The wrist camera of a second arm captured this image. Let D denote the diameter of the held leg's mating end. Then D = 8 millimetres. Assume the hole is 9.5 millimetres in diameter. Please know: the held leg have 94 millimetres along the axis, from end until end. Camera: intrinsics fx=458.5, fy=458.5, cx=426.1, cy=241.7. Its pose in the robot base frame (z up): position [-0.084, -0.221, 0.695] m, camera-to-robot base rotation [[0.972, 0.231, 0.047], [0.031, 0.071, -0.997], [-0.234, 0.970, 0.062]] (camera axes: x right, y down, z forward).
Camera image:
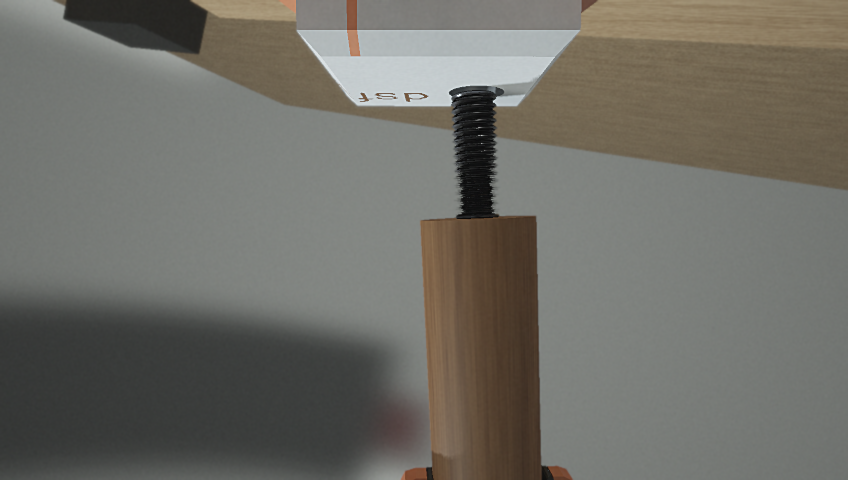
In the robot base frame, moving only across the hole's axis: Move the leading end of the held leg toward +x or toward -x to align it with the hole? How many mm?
+x, 0.5 mm
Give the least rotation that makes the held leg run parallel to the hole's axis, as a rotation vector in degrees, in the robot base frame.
[0, -3, 0]
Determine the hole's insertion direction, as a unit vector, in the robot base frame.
[-0.23, 0.00, -0.97]
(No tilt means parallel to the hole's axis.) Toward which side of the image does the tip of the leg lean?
Left
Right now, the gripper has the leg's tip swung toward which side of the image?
Left
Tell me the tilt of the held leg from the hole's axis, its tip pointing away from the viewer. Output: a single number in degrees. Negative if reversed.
0
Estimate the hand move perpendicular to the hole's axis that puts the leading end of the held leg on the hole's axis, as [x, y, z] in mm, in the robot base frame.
[0.5, 0.4, -0.1]
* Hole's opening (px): [476, 92]
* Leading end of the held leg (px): [473, 95]
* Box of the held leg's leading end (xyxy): [451, 89, 495, 100]
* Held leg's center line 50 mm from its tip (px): [482, 378]
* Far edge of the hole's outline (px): [476, 99]
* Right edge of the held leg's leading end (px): [495, 93]
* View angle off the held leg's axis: 77 degrees
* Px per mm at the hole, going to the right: 5.9
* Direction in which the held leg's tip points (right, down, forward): [-0.04, -1.00, -0.07]
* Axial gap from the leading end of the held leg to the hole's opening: 0.3 mm
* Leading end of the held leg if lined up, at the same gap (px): [476, 94]
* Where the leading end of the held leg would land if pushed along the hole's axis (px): [473, 93]
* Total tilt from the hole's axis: 3 degrees
